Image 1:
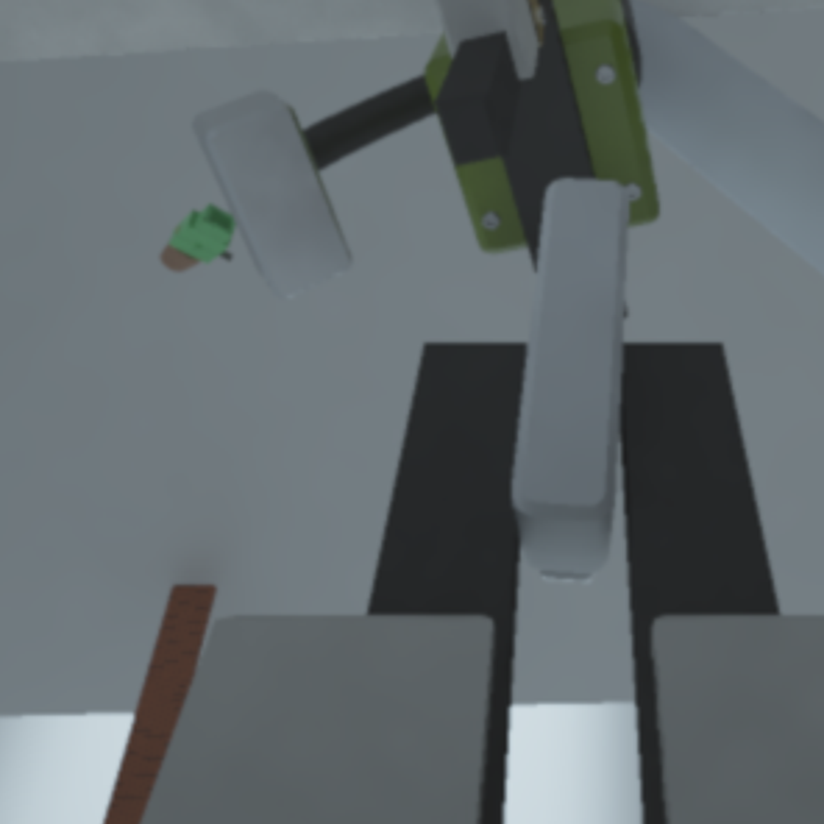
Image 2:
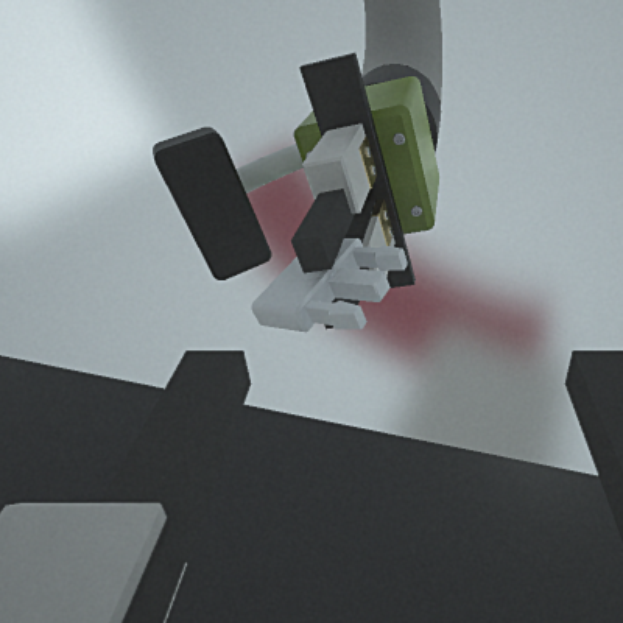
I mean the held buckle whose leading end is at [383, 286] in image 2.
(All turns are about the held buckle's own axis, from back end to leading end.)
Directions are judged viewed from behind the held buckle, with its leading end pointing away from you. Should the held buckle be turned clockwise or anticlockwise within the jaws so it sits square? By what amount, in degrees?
4.2 degrees anticlockwise
